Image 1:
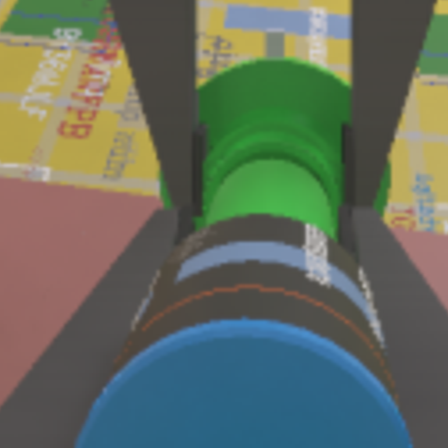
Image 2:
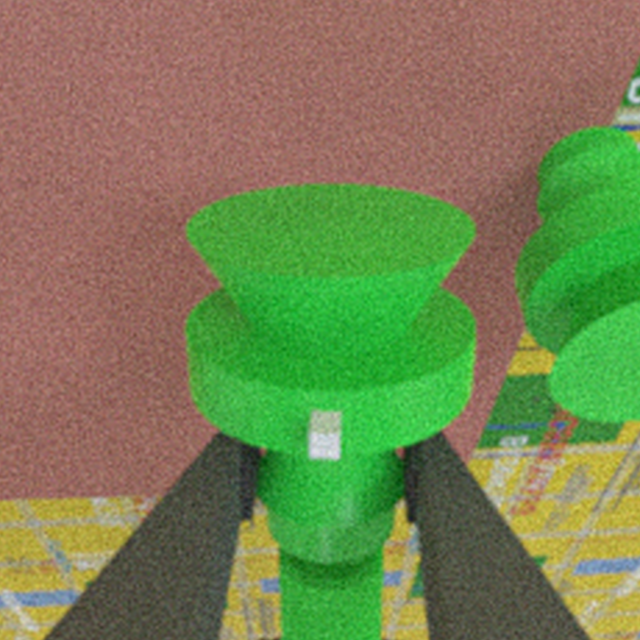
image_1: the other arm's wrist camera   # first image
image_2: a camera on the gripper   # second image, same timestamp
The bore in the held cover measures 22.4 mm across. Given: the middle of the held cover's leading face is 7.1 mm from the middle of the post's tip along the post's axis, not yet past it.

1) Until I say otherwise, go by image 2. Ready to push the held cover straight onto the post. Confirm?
Yes. It's lined up and straight, so slide it straight on.
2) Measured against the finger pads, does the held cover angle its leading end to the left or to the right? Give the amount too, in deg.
0°
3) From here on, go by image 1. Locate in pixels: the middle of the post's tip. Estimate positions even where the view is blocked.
(270, 217)
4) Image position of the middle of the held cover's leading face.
(271, 208)
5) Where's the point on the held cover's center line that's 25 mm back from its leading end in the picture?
(274, 183)
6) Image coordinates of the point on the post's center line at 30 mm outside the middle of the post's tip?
(274, 185)
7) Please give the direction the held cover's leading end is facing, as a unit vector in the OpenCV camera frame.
[0.00, 0.07, -1.00]
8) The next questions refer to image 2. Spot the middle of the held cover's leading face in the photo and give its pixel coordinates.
(331, 518)
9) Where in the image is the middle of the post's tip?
(331, 546)
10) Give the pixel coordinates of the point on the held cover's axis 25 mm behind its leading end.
(330, 413)
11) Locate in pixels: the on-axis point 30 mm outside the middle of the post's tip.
(331, 422)
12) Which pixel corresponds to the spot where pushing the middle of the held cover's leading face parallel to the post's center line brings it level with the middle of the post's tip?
(331, 546)
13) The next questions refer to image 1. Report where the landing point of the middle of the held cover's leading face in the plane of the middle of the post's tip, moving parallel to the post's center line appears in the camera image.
(270, 217)
